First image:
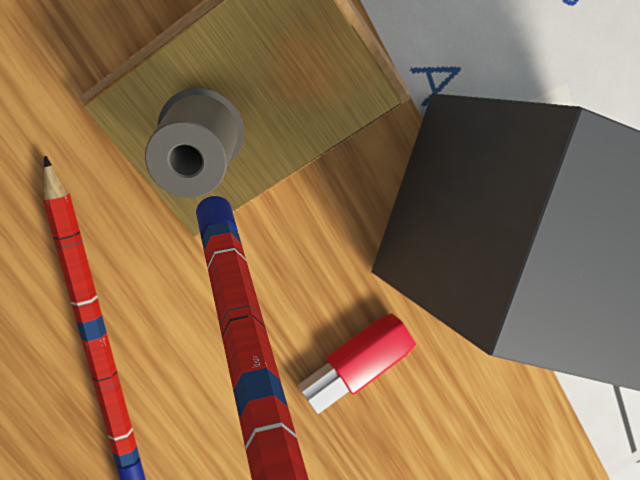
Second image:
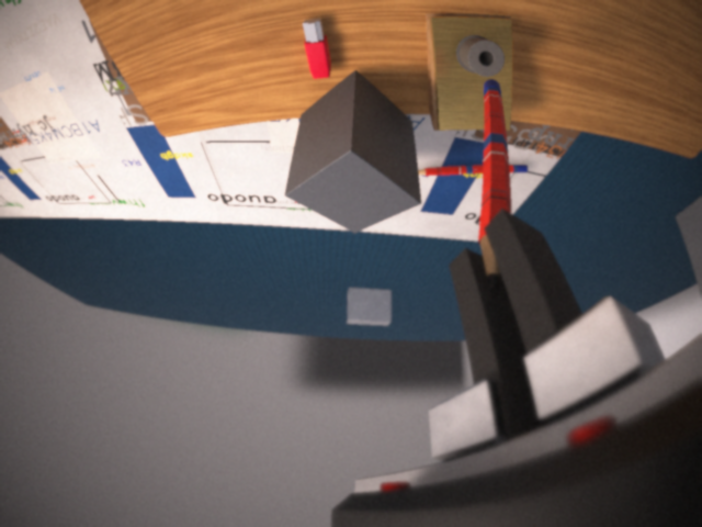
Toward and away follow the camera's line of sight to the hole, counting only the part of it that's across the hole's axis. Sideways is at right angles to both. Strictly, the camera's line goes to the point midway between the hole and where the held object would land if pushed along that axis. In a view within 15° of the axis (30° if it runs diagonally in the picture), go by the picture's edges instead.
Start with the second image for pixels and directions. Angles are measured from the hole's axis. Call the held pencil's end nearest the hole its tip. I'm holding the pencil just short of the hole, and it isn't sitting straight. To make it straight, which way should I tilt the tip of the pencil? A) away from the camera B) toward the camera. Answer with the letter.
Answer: B

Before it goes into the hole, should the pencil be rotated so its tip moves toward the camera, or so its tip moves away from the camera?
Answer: It should be rotated so its tip moves toward the camera.

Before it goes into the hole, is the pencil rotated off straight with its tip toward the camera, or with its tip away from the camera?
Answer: It's rotated with its tip away from the camera.

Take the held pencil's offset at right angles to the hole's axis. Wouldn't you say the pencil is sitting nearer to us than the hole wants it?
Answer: Yes

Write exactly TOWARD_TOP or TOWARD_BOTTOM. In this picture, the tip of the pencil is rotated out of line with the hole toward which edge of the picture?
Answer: TOWARD_TOP

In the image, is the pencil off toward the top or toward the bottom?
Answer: Bottom

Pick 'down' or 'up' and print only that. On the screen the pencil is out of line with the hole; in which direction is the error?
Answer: down

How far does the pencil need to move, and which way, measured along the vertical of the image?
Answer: 13 mm toward the top
